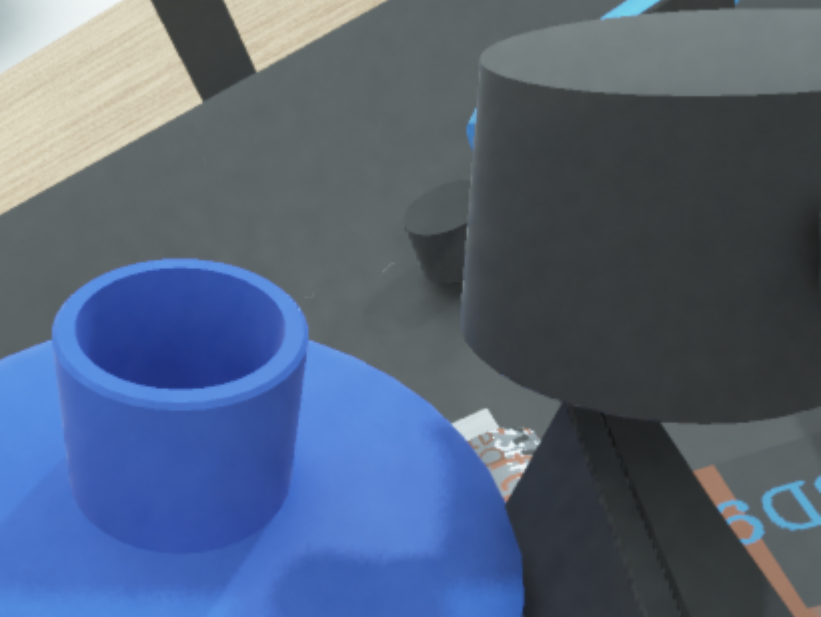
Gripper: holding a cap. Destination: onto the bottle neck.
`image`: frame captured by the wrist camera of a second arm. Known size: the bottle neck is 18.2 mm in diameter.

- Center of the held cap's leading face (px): (646, 329)
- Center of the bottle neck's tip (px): (180, 323)
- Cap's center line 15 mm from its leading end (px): (696, 88)
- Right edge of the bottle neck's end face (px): (306, 346)
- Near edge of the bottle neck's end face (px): (136, 401)
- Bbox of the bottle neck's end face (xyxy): [51, 257, 309, 405]
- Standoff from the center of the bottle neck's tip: 2.3 mm
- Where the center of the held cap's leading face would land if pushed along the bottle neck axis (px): (633, 358)
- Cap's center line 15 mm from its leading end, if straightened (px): (749, 99)

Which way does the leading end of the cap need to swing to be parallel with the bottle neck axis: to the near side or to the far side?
Far side

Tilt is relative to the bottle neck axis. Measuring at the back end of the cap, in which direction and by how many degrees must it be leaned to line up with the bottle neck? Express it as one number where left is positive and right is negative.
-9°

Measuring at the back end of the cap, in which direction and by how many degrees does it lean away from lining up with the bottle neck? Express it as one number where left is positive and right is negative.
+9°
